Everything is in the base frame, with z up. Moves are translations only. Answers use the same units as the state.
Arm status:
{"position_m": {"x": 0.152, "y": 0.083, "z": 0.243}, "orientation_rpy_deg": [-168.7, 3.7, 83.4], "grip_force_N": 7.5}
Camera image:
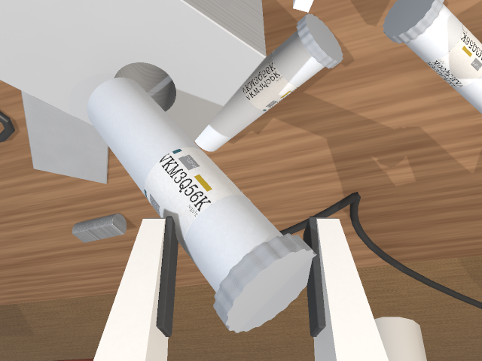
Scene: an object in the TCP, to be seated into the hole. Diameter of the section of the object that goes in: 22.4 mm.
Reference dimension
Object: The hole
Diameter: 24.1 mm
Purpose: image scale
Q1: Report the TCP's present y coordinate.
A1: 0.083 m
